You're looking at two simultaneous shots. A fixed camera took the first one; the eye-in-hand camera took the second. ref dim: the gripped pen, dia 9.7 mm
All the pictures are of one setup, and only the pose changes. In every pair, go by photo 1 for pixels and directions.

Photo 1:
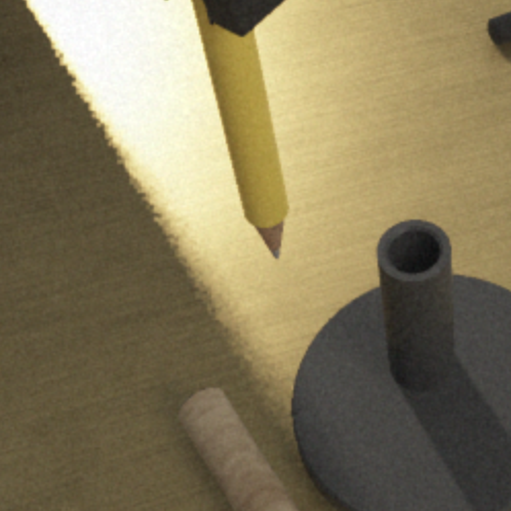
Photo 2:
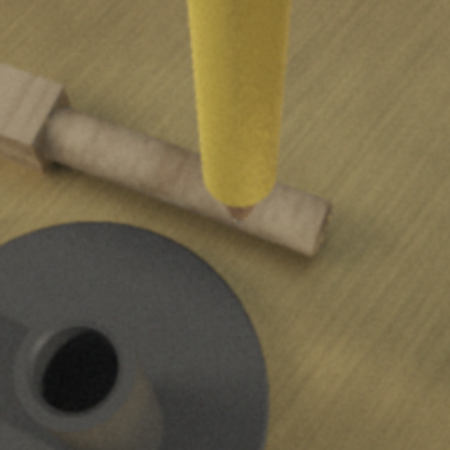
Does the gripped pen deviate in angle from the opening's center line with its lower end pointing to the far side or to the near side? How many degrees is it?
0°

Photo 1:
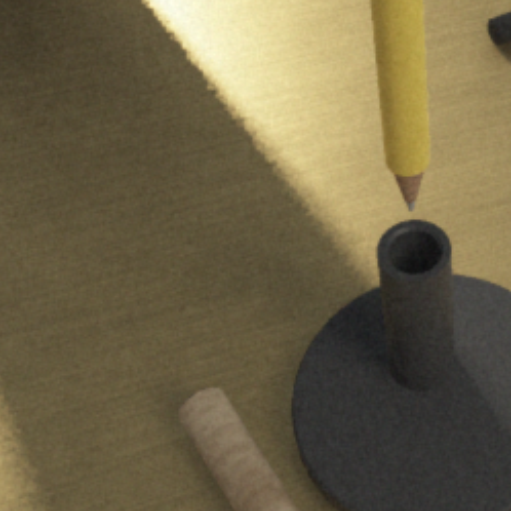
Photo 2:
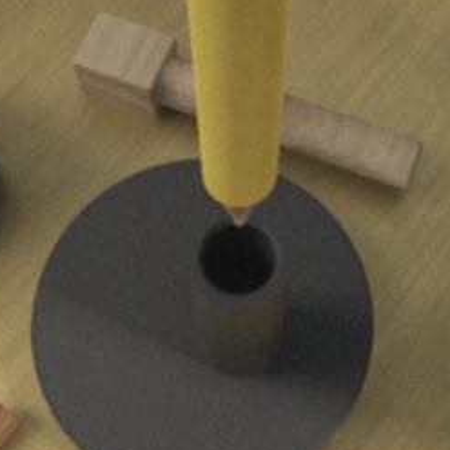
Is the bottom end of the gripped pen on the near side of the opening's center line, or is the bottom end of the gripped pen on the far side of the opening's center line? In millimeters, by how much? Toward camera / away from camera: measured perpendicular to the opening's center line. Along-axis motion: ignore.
0.0 mm
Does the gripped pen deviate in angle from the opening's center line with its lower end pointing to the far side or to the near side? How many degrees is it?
0°

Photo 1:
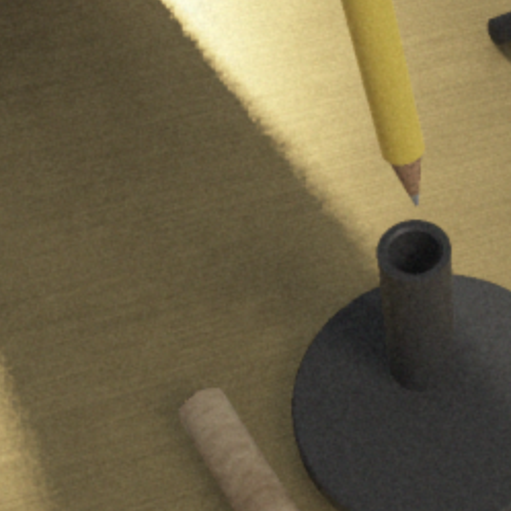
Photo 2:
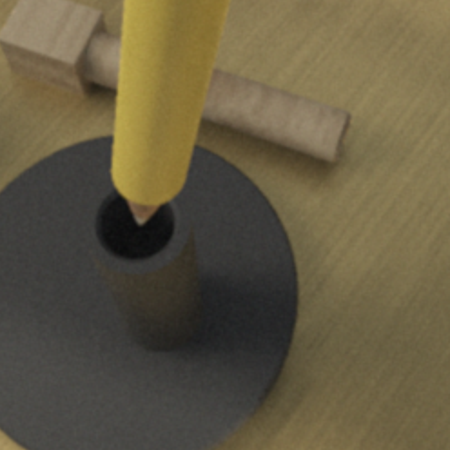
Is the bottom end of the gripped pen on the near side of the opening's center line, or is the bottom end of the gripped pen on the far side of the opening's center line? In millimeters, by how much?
far side, 4.5 mm
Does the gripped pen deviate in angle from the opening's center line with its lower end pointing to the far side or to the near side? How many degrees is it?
near side, 6°

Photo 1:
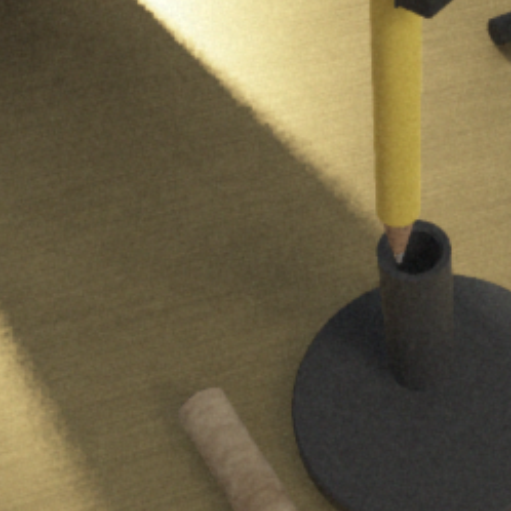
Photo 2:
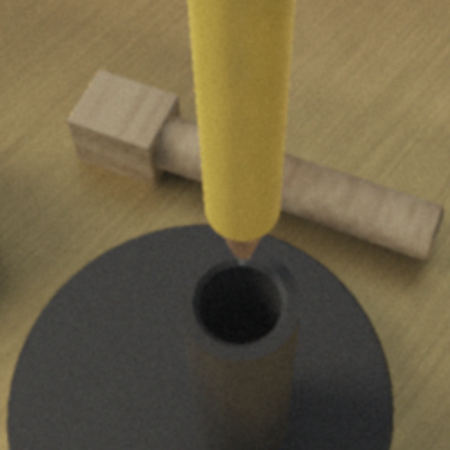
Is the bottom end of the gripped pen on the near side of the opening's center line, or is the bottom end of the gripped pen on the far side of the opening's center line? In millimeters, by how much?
near side, 4.0 mm
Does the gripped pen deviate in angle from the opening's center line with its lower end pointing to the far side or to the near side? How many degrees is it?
near side, 3°
